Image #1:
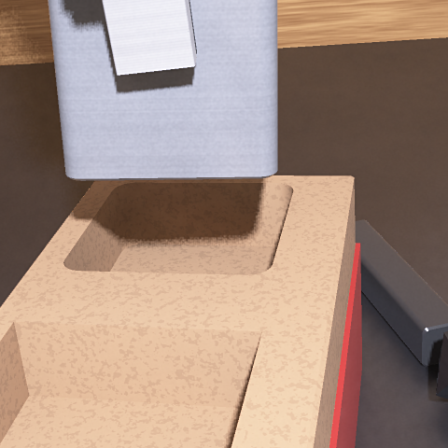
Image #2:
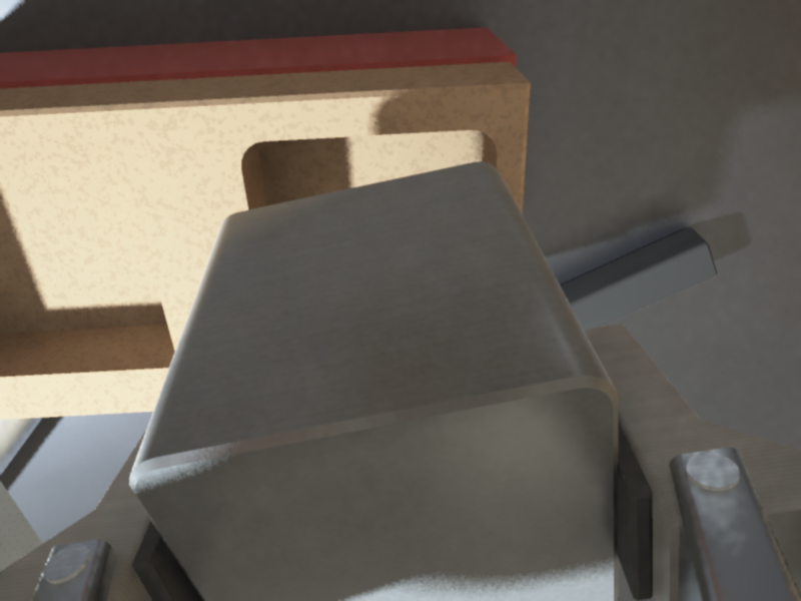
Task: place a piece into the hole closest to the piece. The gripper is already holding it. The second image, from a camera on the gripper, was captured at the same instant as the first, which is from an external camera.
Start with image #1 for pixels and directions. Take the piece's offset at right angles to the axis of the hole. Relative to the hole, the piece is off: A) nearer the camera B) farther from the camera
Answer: B
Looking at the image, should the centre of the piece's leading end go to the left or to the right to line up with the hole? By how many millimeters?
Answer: 0.5 mm left
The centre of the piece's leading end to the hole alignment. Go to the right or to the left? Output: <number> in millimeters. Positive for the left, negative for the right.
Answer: 0.5
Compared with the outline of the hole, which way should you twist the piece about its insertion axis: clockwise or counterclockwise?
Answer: Twist it clockwise.
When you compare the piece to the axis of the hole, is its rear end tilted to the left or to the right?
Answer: right
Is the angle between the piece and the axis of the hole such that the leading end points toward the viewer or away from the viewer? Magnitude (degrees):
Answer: 1° toward
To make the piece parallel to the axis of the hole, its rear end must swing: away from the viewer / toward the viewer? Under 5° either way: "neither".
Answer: neither
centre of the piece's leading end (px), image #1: (178, 144)
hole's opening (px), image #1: (184, 223)
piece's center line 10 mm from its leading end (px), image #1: (176, 106)
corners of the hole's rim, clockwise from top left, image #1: (117, 182), (295, 183), (269, 275), (57, 270)
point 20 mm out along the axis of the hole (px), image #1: (177, 153)
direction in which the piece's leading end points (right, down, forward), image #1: [0.04, 0.91, 0.42]
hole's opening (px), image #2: (375, 253)
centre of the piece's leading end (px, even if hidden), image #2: (383, 303)
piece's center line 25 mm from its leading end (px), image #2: (391, 389)
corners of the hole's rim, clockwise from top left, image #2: (236, 142), (498, 128), (489, 344), (274, 356)
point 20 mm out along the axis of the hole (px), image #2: (375, 298)
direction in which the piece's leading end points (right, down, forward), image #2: [-0.07, -0.55, 0.83]
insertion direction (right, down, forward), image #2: [-0.03, -0.52, 0.86]
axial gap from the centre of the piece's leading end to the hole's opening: 22.0 mm
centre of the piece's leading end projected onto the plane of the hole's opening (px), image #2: (382, 253)
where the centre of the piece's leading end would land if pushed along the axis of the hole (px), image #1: (186, 221)
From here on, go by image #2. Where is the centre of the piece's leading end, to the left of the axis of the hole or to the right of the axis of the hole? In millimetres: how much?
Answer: 1.6 mm right
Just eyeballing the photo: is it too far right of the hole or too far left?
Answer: It's too far right.
